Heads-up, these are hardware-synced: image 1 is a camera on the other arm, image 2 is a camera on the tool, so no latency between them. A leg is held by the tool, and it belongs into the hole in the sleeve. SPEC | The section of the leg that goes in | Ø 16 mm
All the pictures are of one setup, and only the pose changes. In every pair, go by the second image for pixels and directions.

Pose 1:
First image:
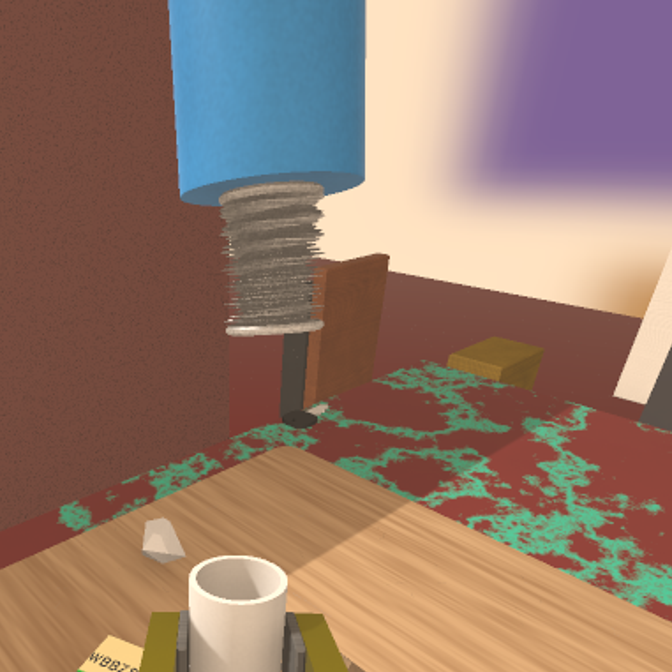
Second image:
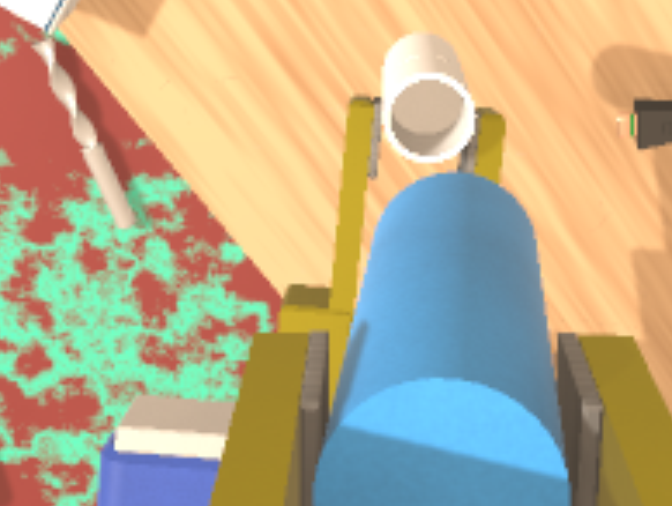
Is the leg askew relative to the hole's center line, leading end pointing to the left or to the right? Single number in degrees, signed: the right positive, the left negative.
4
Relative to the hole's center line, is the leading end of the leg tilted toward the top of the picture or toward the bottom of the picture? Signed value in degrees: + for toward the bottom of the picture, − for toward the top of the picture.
4
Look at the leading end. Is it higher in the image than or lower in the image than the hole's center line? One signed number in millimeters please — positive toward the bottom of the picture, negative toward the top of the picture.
7.3
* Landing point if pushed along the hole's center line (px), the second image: (443, 150)
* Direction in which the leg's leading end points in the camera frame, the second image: [0.05, -0.18, 0.98]

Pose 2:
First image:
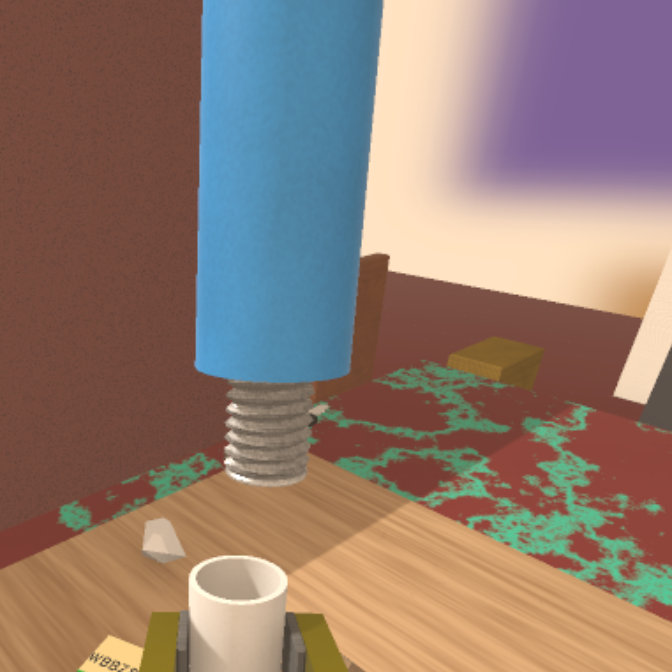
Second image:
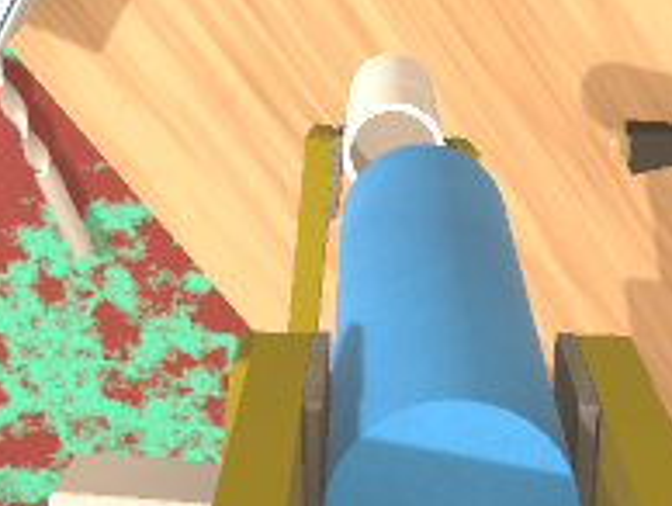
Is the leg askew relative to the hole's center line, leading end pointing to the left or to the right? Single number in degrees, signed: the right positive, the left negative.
0
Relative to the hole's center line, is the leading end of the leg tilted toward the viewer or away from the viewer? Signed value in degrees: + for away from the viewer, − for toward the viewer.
0
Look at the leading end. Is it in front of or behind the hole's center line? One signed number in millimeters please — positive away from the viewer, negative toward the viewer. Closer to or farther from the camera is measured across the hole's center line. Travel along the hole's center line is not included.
0.3
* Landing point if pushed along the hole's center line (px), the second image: (416, 153)
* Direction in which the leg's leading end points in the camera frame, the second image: [-0.02, -0.26, 0.97]

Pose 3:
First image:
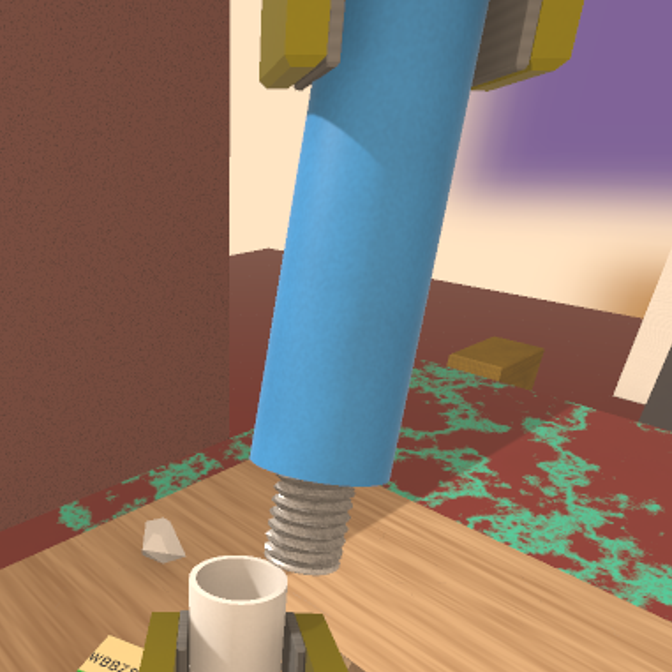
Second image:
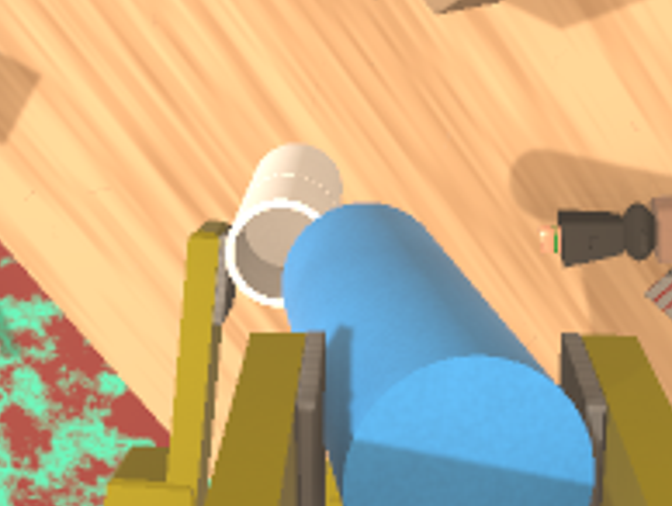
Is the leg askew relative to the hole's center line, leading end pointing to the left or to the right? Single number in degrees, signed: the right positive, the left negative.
-6
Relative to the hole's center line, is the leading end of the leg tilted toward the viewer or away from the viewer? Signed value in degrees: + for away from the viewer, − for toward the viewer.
6
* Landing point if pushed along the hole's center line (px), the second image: (351, 253)
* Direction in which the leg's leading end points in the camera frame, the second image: [-0.16, -0.10, 0.98]
